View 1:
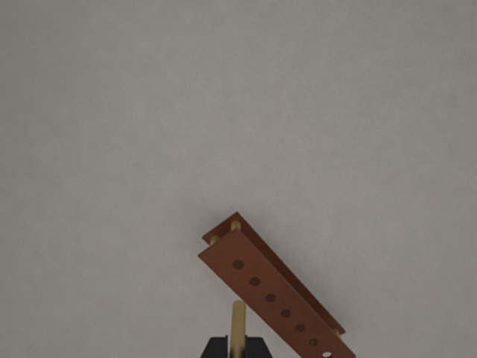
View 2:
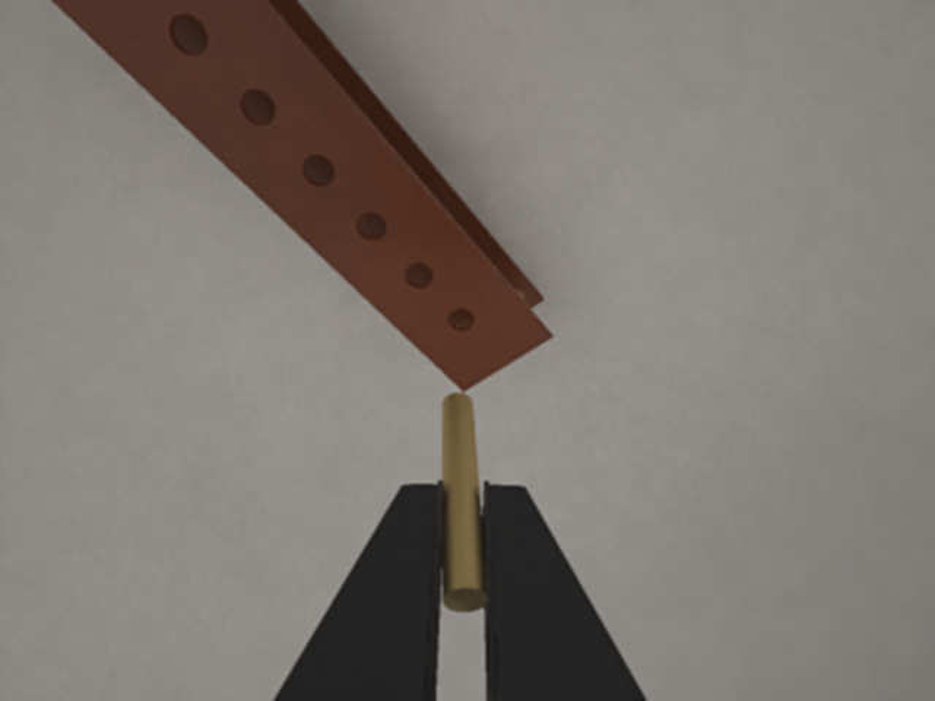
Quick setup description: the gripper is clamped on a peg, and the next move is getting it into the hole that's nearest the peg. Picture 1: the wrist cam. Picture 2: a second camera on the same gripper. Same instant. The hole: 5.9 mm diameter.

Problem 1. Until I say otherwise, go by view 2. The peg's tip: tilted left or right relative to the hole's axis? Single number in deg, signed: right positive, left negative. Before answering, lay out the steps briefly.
Tip at [457, 404]
30 mm back along its center line: [463, 555]
If it were straight, that would be at [455, 557]
The difference has a component of 7.9 px right
At about 7.64 px/mm, that's 7.9 / 7.64 = 1.0 mm
Its back end leans asin(1.0 / 30) = 2° that way, so its tip points left
So: -2
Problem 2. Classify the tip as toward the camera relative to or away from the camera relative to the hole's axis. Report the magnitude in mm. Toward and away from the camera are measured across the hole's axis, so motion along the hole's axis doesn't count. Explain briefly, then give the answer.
View 2: tip at [457, 404], hole at [461, 319]
View 1: tip at [239, 305], hole at [238, 264]
Let g be the gap along the axis, d the offset away from view 2's camera, and s the offset to the right in view 2
s ≈ -0.6 mm
In view 2 it looks 15.0 mm out along the axis: 0.54 g + 0.84 d = 15.0
In view 1 it looks 16.0 mm out along the axis: 0.62 g - 0.79 d = 16.0
Solving: g = 26.7 mm, d = 0.7 mm
So: away, 0.7 mm
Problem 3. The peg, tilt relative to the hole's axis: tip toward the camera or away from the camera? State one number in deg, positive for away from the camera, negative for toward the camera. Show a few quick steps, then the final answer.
Tip at [457, 404]
30 mm back along its center line: [463, 555]
If it were straight, that would be at [455, 557]
The difference has a component of 2.0 px toward the camera
At about 4.5 px/mm, that's 2.0 / 4.5 = 0.4 mm
Its back end leans asin(0.4 / 30) = 1° that way, so its tip points away from the camera
So: +1
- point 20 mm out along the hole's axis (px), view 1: [237, 294]
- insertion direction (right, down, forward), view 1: [0.01, -0.34, 0.94]
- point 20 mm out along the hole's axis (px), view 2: [461, 377]
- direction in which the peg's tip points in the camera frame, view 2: [-0.04, -0.56, 0.83]
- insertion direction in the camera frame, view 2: [0.00, -0.57, 0.82]
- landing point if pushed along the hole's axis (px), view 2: [458, 322]
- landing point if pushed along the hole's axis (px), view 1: [239, 263]
